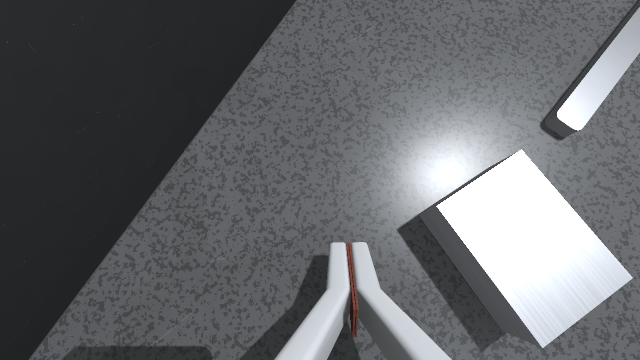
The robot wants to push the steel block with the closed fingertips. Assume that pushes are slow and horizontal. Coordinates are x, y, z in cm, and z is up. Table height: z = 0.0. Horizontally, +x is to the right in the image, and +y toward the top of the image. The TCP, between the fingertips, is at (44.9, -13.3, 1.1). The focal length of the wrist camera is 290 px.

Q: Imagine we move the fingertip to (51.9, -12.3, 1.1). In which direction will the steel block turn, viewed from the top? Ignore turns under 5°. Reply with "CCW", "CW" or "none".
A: CW
